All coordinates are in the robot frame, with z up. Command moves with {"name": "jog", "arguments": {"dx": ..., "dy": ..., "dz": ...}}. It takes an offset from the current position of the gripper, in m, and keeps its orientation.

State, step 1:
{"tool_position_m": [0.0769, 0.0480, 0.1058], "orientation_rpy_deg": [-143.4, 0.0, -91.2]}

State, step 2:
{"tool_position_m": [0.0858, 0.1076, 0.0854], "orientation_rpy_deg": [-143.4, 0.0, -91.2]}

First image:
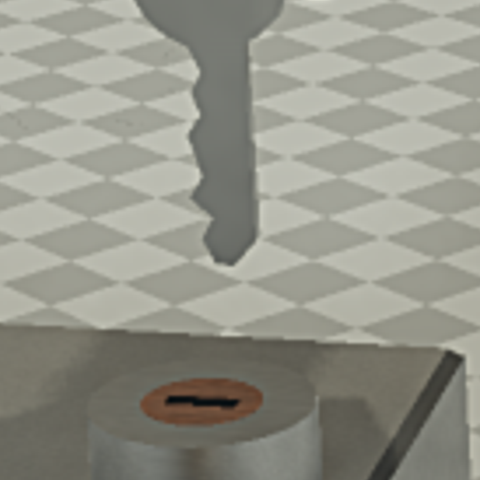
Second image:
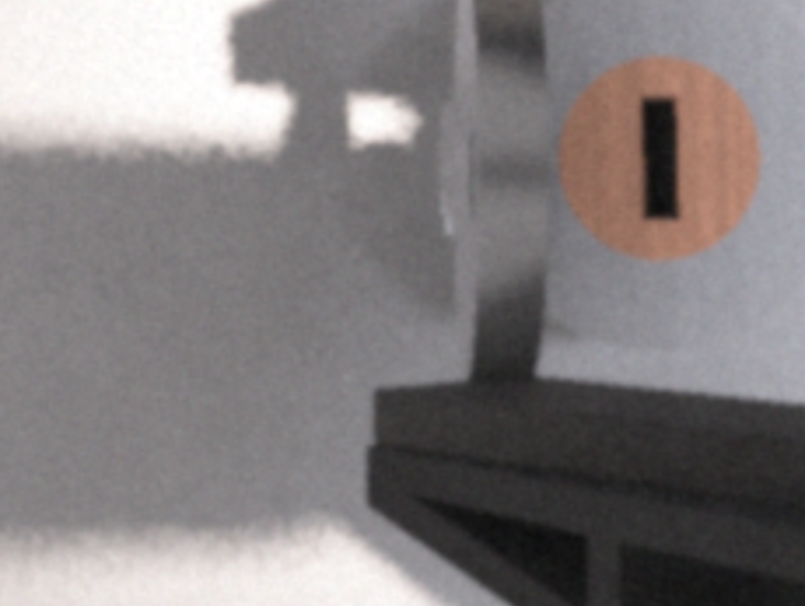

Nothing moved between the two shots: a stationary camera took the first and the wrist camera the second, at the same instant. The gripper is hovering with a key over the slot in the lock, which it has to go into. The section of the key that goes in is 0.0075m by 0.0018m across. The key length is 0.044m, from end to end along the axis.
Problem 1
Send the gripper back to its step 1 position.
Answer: {"name": "jog", "arguments": {"dx": -0.0089, "dy": -0.0596, "dz": 0.0204}}
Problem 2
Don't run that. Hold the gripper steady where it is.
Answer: {"name": "jog", "arguments": {"dx": 0.0000, "dy": 0.0000, "dz": 0.0000}}
